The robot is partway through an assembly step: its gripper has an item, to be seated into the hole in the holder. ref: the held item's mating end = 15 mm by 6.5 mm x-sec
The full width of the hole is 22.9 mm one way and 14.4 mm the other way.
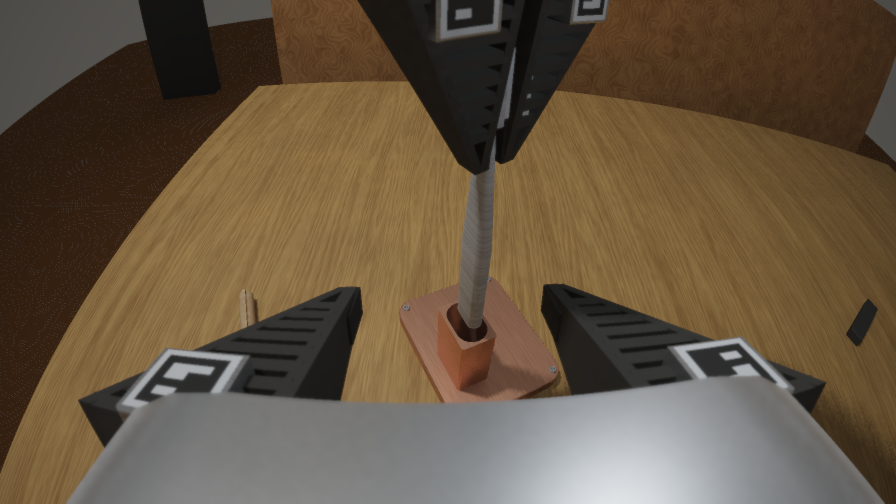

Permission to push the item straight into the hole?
Yes. It's lined up and straight, so guide it straight in.

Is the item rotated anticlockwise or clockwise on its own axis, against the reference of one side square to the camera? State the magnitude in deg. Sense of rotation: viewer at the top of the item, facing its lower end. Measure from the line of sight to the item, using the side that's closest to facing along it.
anticlockwise, 33°

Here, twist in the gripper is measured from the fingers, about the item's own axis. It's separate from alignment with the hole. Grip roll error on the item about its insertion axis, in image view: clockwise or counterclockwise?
clockwise
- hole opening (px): [466, 321]
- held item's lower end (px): [468, 320]
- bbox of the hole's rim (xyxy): [446, 302, 487, 342]
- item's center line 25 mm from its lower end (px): [472, 283]
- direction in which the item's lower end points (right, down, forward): [-0.01, 0.72, 0.69]
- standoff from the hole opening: 1.6 mm
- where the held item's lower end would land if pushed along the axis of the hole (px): [468, 322]
